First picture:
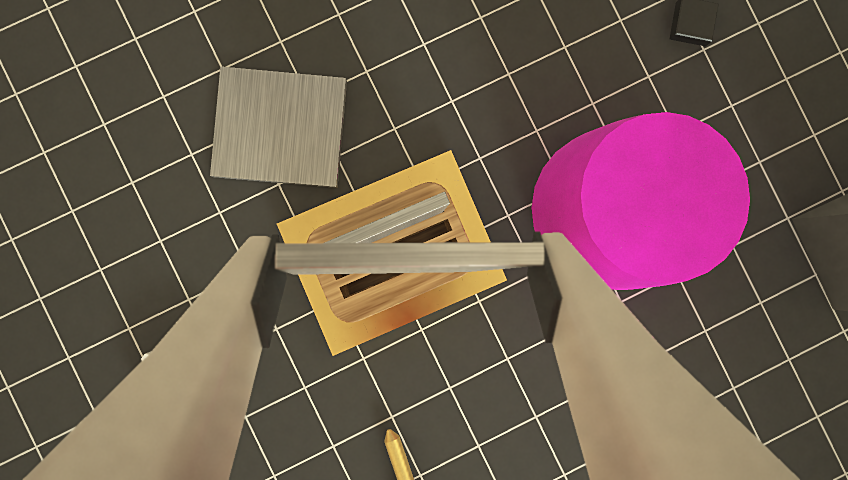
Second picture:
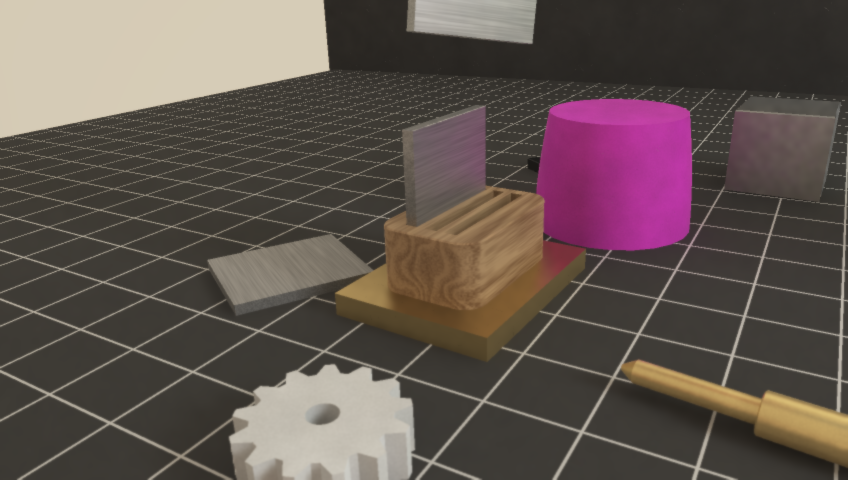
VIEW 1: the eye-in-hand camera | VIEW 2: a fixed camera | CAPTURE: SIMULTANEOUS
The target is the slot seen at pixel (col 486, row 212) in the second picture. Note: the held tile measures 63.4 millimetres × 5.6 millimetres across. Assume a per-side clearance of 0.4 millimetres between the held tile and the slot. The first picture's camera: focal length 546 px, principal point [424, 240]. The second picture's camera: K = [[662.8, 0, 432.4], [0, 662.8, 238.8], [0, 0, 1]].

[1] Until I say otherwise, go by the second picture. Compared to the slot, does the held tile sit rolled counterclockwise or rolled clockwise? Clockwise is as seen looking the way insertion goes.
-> Clockwise
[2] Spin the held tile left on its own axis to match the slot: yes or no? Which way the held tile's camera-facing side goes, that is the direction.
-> No
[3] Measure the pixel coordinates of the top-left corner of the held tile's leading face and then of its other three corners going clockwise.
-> [406, 31], [414, 31], [532, 44], [523, 44]
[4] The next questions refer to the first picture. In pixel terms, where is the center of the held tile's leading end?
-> [383, 265]
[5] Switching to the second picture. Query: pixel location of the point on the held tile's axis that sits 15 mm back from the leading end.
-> [475, 1]
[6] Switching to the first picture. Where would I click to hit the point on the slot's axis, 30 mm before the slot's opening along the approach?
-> [399, 269]
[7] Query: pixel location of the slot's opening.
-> [400, 268]
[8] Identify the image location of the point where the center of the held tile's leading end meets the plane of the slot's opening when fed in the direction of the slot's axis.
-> [390, 262]
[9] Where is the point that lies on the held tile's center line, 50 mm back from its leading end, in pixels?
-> [402, 259]
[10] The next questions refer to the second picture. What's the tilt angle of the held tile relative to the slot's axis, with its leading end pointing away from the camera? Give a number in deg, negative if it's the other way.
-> -8
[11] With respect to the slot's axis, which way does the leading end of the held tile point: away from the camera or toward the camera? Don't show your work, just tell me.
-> Toward
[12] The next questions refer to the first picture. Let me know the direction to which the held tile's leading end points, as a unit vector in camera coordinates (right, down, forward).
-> [-0.18, 0.08, 0.98]
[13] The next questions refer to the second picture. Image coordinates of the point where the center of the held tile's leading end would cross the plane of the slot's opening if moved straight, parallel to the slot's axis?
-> [473, 212]
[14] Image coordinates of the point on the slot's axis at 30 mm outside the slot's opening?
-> [486, 150]
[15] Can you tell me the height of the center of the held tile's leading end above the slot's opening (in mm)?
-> 79 mm
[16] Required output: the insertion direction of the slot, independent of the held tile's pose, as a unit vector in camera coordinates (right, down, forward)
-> [0.03, 0.93, 0.37]
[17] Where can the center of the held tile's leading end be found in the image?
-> [472, 38]
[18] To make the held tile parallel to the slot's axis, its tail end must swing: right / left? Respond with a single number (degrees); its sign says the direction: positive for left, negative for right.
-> 5
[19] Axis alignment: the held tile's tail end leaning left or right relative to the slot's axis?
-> Right
